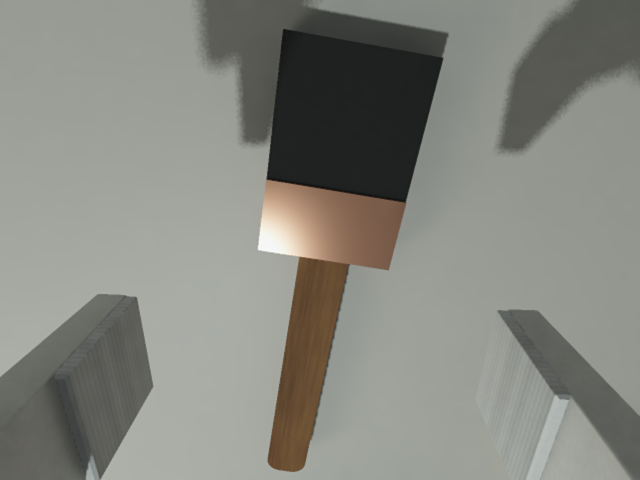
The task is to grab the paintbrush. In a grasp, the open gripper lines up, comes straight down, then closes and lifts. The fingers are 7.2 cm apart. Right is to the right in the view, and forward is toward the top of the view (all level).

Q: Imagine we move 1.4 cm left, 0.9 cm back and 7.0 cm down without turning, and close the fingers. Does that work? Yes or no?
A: No
